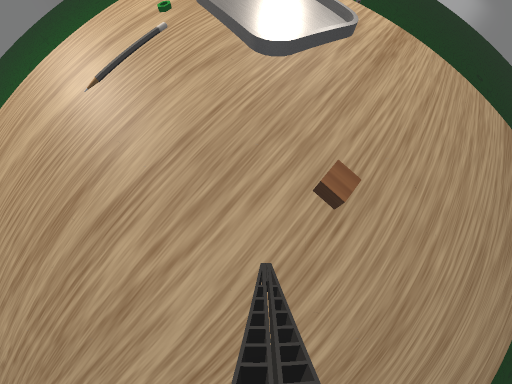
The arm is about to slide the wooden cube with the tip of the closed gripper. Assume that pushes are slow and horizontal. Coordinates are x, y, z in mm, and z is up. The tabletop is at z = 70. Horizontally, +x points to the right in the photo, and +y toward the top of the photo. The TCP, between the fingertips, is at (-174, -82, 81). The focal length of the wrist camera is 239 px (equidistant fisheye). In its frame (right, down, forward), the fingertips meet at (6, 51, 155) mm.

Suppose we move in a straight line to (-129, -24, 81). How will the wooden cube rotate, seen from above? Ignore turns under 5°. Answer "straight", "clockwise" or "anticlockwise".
clockwise

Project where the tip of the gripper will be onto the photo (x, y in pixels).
(325, 187)

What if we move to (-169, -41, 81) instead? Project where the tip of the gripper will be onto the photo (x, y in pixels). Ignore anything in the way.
(272, 210)

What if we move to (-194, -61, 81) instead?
(236, 238)
